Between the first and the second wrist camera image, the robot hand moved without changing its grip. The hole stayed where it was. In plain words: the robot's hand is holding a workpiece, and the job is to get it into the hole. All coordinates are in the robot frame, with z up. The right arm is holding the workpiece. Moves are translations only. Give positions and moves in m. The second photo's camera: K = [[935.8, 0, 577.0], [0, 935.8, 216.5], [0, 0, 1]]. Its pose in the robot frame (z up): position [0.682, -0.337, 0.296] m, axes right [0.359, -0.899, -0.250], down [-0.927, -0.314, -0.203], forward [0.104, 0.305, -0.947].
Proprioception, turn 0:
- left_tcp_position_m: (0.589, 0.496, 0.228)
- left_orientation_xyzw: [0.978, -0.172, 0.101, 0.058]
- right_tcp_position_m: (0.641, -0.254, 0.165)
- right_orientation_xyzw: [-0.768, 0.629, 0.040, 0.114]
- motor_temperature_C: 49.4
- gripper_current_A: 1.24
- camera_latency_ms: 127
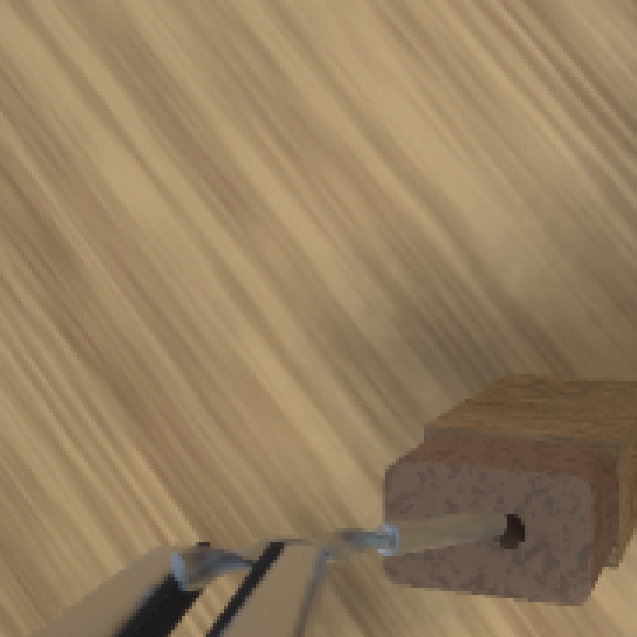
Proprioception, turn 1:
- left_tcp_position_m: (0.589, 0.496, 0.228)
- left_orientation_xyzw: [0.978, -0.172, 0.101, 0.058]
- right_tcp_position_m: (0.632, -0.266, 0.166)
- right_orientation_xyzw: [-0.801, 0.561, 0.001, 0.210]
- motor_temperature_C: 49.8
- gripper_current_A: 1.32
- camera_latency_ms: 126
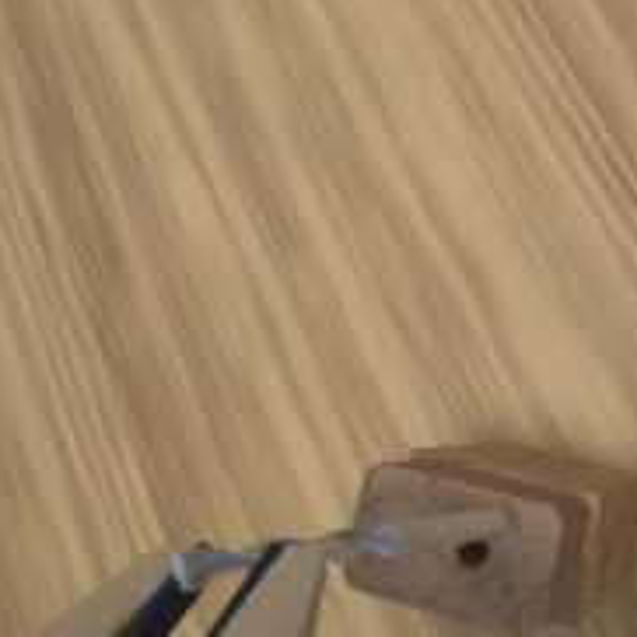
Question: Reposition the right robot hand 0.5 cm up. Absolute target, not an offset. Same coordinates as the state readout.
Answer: (0.632, -0.266, 0.171)
